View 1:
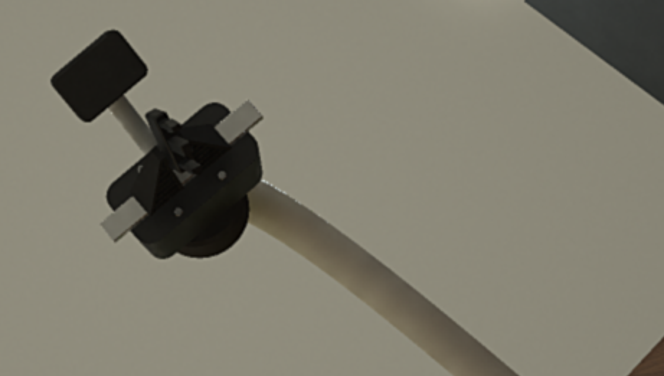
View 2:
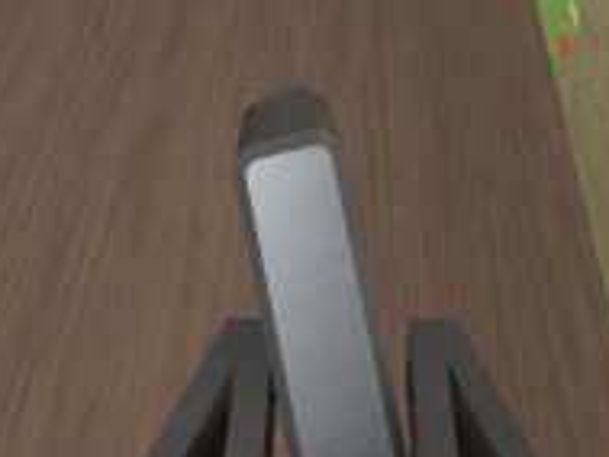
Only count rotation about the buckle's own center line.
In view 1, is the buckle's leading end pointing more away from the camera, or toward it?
Toward
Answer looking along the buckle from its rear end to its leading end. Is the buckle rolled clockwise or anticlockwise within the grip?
Anticlockwise
